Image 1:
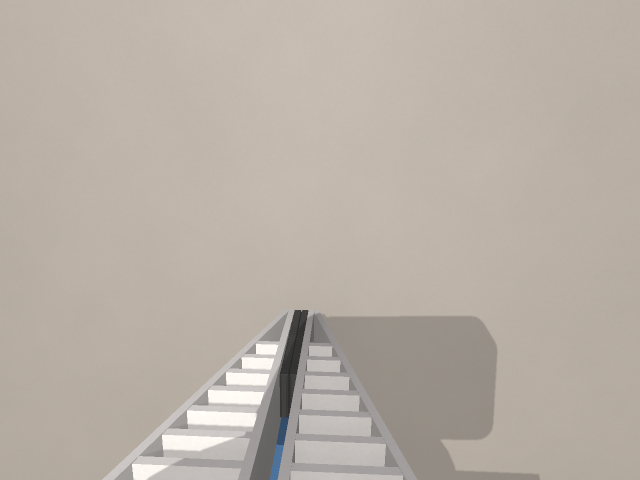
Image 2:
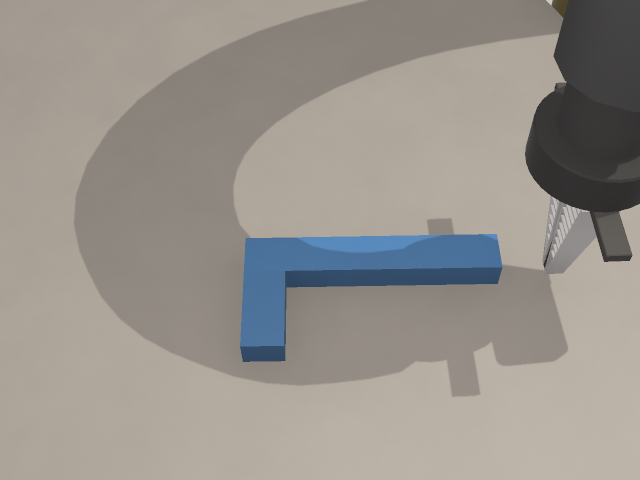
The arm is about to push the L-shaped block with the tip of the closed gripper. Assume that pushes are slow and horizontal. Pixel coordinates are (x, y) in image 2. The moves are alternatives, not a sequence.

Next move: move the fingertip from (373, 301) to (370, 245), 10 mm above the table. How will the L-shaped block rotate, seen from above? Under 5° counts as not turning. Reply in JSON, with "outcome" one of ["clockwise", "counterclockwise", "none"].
{"outcome": "counterclockwise"}

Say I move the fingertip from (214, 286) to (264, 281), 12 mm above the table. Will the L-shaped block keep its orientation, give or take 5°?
Yes.

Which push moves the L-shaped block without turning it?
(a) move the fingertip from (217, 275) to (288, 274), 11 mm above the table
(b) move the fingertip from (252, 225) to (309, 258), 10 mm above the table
(a)

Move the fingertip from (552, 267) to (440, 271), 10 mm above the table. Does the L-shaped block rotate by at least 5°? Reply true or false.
false

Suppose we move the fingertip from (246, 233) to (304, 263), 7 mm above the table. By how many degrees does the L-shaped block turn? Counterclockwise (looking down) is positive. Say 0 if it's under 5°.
12

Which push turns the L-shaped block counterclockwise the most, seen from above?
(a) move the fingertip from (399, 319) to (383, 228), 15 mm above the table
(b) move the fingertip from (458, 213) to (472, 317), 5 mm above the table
(a)

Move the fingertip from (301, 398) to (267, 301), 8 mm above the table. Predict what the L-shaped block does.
It slides, and turns clockwise by about 20° (seen from above).

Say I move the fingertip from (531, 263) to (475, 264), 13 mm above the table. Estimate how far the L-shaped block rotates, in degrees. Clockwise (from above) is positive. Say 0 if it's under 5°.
0

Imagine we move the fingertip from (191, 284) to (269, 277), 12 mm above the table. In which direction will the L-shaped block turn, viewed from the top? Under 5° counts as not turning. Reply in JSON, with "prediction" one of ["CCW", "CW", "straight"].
{"prediction": "straight"}

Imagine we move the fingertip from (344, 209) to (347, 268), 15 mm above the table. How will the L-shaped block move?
It slides along with almost no turn.
